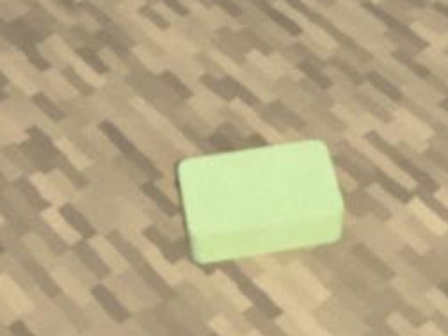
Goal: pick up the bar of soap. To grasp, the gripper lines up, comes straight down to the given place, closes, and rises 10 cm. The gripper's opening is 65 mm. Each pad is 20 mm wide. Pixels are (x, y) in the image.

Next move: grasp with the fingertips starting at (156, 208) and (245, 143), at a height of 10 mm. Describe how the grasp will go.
It slips out as the fingers close.
